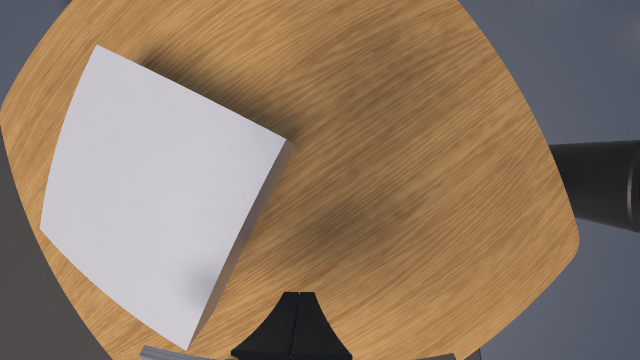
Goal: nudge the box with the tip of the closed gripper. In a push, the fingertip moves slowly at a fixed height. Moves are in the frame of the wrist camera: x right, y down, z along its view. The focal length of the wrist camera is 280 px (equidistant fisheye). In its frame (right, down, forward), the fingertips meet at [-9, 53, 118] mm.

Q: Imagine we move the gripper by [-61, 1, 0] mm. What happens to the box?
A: It slides, and turns clockwise by about 15° (seen from above).
